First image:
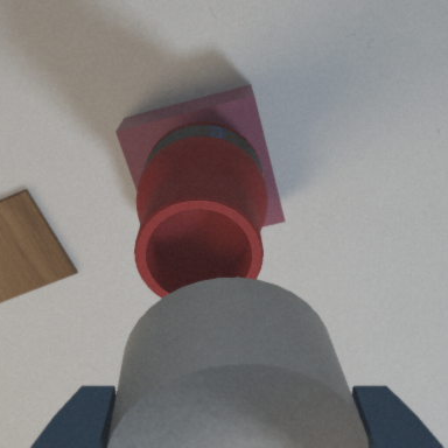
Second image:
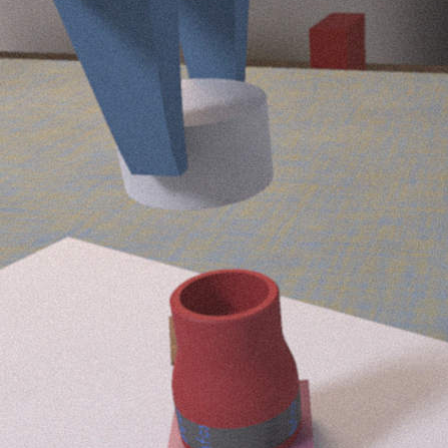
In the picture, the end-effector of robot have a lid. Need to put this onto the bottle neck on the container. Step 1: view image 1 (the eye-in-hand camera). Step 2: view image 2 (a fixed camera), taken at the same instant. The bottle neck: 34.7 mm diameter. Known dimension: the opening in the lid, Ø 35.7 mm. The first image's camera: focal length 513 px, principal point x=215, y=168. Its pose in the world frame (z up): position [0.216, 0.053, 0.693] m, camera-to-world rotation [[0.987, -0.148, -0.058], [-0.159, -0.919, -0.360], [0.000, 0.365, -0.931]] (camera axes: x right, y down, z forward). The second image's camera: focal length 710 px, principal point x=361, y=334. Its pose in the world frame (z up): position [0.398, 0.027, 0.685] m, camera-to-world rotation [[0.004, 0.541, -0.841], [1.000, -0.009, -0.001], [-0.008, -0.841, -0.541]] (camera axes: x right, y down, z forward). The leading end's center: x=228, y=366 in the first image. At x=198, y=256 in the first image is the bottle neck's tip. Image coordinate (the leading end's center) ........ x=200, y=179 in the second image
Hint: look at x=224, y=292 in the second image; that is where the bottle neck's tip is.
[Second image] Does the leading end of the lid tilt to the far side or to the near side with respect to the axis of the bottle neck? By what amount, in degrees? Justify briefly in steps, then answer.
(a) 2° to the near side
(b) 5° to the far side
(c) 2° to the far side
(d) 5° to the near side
If it were straight, the lid would be seen about 70° from end-on
It's seen about 68° from end-on
Its back end leans 70 - 68 = 2° to the near side, so its leading end points to the far side
Answer: c

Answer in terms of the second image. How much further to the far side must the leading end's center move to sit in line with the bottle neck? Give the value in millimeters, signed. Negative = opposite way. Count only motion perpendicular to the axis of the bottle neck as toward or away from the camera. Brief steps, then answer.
The second image: leading end at x=200, y=179, bottle neck at x=224, y=292
The first image: leading end at x=228, y=366, bottle neck at x=198, y=256
Let g be the gap along the axis, d the offset away from the second image's camera, and s the offset to the right in the second image
s ≈ -2.6 mm
In the second image it looks 32.2 mm out along the axis: 0.88 g + 0.48 d = 32.2
In the first image it looks 7.0 mm across the axis (right is positive): -0.9 d - 0.43 s = 7.0
Solving: g = 40.2 mm, d = -6.5 mm
Answer: +6.5

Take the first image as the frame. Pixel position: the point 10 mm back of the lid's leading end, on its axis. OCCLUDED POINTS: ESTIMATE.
x=232, y=407

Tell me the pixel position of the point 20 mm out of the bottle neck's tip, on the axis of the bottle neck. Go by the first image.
x=196, y=302

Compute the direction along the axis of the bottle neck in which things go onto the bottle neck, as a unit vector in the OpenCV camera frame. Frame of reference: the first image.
[0.00, -0.36, 0.93]

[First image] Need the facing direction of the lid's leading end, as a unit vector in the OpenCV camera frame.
[-0.04, -0.36, 0.93]

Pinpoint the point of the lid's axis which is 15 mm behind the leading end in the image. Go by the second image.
x=192, y=126

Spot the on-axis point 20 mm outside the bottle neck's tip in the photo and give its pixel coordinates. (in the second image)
x=217, y=235

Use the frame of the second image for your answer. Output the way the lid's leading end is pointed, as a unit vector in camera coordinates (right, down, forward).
[0.01, 0.82, 0.58]

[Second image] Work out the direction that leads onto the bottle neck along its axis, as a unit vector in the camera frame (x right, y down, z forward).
[0.01, 0.84, 0.54]

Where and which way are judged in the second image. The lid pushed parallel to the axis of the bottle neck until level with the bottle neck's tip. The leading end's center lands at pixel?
x=217, y=303

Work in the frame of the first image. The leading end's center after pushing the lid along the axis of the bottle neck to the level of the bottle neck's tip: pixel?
x=225, y=256
